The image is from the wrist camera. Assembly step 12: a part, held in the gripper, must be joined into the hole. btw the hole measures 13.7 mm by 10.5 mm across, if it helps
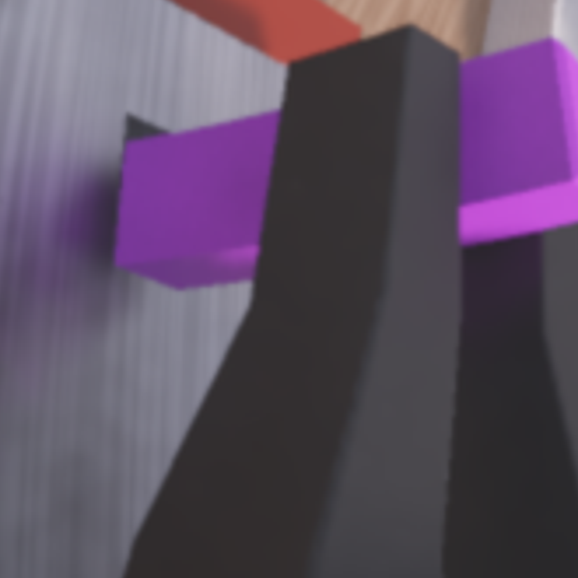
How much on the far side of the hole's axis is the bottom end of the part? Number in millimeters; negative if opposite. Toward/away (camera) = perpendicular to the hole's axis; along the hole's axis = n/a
-4

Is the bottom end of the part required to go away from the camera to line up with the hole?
Yes

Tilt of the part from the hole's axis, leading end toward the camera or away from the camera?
Toward

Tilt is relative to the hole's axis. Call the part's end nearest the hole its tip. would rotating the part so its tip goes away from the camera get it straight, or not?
yes

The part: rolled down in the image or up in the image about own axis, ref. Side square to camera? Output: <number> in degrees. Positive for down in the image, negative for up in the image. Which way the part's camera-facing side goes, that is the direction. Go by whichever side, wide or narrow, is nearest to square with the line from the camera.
-24

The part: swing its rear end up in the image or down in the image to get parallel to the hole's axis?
Down

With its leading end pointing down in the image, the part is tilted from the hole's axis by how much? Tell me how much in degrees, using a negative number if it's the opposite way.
3

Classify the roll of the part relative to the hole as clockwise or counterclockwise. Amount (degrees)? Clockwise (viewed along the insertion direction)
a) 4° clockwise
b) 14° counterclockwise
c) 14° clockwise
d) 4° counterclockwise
a
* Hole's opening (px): (156, 193)
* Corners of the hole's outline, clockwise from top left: (125, 111), (196, 142), (188, 270), (113, 248)
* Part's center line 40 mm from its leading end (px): (556, 132)
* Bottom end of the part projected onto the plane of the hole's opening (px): (132, 220)
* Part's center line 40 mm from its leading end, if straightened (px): (547, 157)
